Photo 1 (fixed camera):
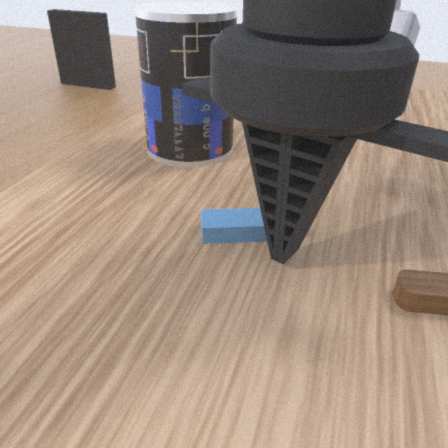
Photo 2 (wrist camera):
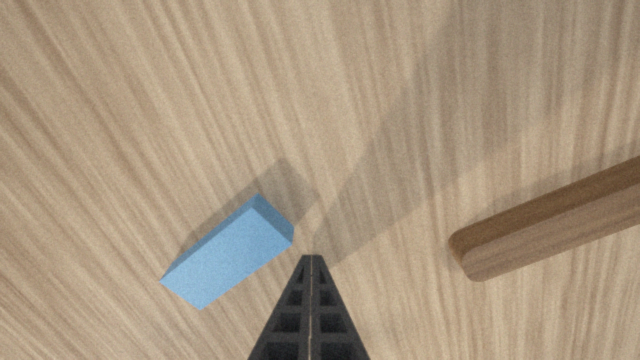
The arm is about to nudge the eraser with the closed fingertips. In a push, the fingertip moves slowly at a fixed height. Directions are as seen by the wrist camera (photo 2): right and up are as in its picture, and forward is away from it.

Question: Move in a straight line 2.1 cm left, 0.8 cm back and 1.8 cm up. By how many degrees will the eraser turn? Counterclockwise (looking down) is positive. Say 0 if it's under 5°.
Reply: 33

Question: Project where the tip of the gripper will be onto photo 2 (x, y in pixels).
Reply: [255, 232]

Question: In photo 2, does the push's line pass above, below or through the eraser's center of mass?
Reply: Above it

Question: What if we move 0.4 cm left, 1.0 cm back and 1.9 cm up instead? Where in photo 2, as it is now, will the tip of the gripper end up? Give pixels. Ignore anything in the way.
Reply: [300, 229]

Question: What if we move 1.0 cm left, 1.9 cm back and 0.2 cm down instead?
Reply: [282, 296]

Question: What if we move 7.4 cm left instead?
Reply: [134, 271]

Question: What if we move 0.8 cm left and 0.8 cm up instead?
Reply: [293, 251]
